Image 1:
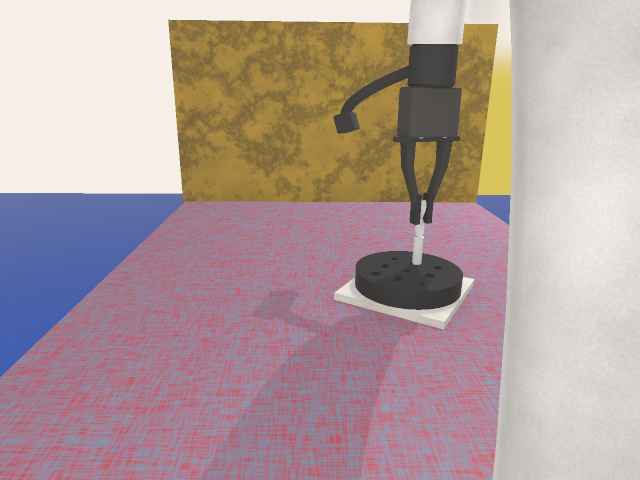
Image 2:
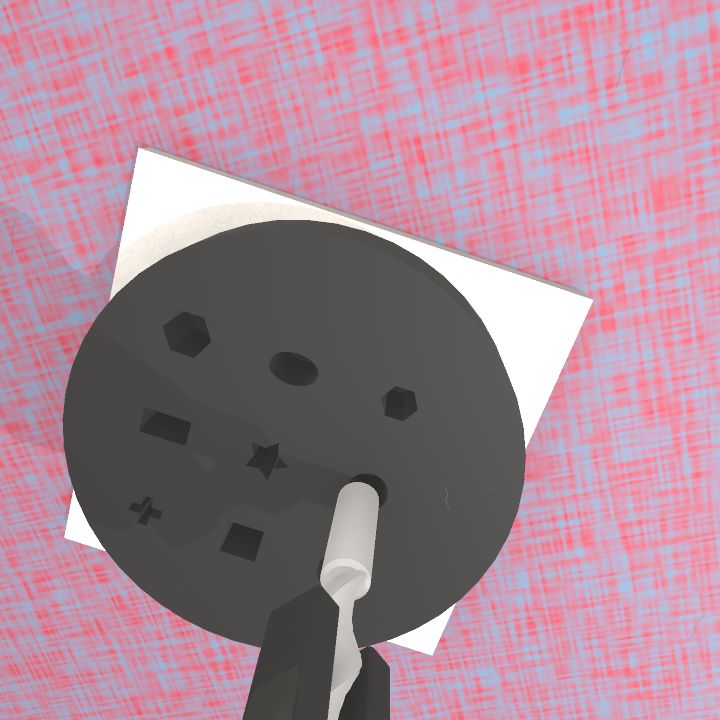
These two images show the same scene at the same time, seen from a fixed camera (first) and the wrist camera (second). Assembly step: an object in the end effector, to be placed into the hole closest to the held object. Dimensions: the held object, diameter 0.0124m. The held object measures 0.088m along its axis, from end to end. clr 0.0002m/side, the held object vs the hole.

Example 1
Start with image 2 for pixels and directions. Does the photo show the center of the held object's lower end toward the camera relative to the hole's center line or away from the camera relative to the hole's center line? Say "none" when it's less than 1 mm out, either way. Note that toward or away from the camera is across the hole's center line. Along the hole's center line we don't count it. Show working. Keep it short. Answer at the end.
Image 2: leading end at [358, 498], hole at [366, 492]
Image 1: leading end at [416, 263], hole at [415, 263]
Let g be the gap along the axis, d the offset away from image 2's camera, and s the offset to the right in image 2
s ≈ -2.1 mm
In image 2 it looks 2.1 mm out along the axis: 0.5 g + 0.86 d + 0.01 s = 2.1
In image 1 it looks -0.7 mm out along the axis: 0.93 g - 0.05 d + 0.35 s = -0.7
Solving: g = 0.2 mm, d = 2.4 mm
Final answer: away

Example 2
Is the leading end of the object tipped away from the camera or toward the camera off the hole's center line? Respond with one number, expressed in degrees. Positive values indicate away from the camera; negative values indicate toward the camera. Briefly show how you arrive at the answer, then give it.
If it were straight, the object would be seen about 31° from end-on
It's seen about 31° from end-on
Its tail end leans 31 - 31 = 0°
Final answer: 0
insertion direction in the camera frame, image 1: [-0.01, 0.95, 0.31]
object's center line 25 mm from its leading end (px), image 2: [350, 547]
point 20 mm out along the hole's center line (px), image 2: [361, 530]
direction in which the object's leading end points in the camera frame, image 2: [0.08, -0.31, 0.95]
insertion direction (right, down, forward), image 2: [0.08, -0.31, 0.95]
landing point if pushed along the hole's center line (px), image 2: [358, 498]
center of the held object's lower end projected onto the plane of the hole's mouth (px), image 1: [416, 263]
